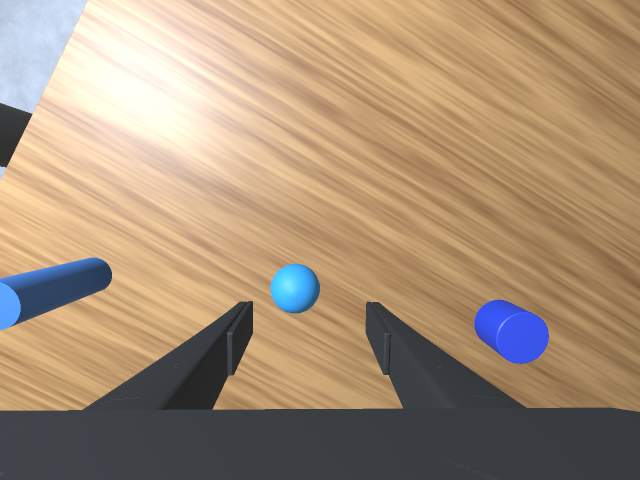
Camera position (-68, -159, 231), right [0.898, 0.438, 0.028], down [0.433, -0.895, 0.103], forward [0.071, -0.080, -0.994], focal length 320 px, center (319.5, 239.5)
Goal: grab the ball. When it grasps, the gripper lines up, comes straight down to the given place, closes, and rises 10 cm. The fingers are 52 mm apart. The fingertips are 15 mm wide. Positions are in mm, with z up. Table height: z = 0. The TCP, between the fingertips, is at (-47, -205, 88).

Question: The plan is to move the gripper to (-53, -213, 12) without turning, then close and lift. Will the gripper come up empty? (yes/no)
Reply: no

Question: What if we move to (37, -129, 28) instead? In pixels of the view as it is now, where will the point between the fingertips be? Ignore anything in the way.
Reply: (476, 236)

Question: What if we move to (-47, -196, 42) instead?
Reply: (316, 278)

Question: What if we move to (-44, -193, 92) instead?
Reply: (325, 299)

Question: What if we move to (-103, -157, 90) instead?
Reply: (240, 167)

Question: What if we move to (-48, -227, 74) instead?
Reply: (288, 343)

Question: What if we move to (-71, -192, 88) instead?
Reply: (273, 269)

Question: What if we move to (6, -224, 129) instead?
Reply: (420, 467)
